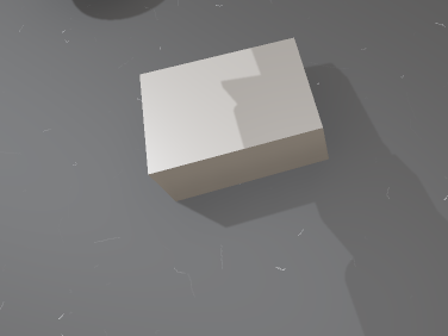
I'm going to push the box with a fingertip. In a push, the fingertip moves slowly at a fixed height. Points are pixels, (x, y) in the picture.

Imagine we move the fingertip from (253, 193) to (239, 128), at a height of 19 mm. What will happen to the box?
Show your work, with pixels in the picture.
In the picture, it goes mostly up.
The center of mass is at (236, 117).
The push's line passes through the center of mass.
Pushing up, through the center of mass, slides it with almost no turn.
Answer: It slides along with almost no turn.
